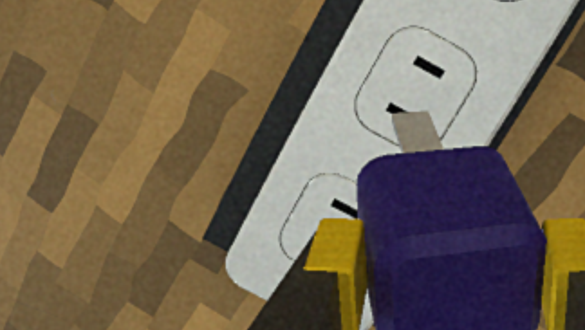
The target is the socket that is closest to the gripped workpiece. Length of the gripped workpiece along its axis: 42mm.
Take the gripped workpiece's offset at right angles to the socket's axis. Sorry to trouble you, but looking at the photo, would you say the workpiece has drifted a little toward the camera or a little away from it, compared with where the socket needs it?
toward
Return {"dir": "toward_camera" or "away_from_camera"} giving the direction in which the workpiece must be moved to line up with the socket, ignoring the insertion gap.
{"dir": "away_from_camera"}
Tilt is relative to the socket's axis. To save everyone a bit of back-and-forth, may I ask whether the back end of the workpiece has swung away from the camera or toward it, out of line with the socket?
Away
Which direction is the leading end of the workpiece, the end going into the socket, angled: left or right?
left
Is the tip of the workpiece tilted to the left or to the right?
The tip is tilted to the left.
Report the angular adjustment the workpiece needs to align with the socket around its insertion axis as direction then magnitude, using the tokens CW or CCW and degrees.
CW 30
